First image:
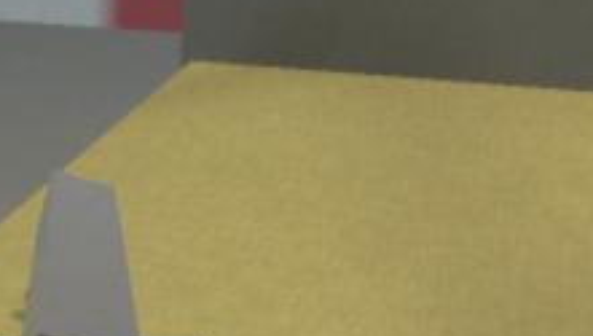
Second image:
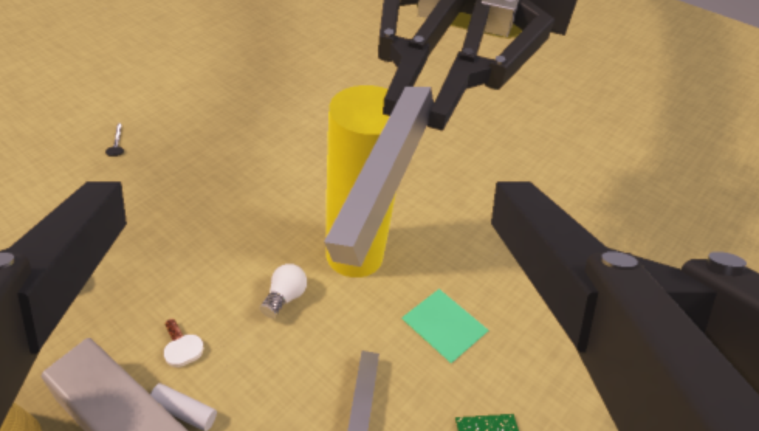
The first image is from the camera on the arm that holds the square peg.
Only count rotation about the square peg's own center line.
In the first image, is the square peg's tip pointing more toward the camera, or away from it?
away
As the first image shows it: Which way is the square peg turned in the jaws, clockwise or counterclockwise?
clockwise
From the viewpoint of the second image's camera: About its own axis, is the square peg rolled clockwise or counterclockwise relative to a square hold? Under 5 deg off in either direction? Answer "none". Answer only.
counterclockwise
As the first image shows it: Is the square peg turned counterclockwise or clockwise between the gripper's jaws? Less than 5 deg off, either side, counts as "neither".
clockwise
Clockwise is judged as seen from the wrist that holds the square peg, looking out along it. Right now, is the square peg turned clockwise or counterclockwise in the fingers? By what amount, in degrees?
clockwise, 17 deg
